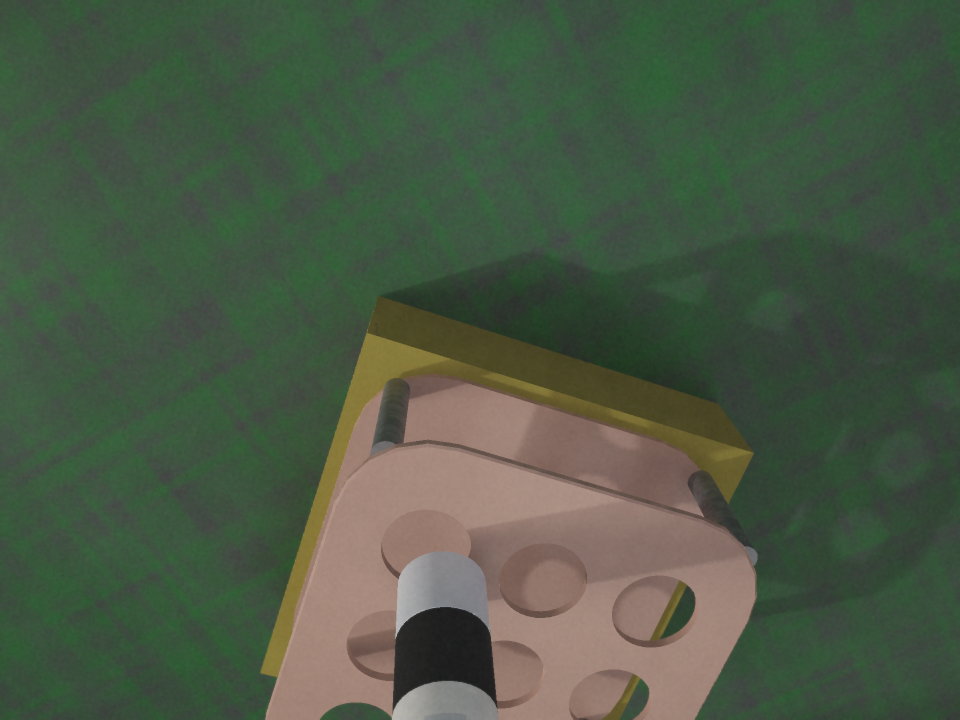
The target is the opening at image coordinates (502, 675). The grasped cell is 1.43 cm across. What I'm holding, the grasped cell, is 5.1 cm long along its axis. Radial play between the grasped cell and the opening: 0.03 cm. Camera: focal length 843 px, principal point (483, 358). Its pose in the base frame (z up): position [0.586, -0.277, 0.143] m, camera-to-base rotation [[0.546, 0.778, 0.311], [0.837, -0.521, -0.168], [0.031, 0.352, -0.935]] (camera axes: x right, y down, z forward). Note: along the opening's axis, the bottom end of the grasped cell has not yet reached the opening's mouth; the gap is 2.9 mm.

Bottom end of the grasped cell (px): (441, 584)
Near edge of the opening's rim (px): (501, 640)
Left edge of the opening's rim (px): (459, 676)
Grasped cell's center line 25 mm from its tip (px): (445, 710)
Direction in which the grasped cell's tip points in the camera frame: [-0.06, -0.45, 0.89]
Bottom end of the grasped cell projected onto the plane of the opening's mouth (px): (442, 573)
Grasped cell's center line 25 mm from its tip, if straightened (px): (439, 696)
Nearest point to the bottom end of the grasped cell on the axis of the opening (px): (503, 686)
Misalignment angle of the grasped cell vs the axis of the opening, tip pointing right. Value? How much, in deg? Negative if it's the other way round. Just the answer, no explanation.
-1.6
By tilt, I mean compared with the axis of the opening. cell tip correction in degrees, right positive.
1.6
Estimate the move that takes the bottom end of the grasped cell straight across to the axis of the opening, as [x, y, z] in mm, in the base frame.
[23.3, -3.1, 0.0]
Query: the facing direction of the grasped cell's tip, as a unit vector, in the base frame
[-0.10, 0.03, -0.99]
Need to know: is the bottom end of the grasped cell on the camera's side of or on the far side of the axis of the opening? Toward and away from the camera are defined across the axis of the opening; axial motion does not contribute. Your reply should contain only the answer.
Camera's side
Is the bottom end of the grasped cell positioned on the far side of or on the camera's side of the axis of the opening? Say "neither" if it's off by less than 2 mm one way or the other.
Camera's side
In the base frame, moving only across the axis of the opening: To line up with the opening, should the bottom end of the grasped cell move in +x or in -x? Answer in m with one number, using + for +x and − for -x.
0.0233
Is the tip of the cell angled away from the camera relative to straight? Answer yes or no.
no
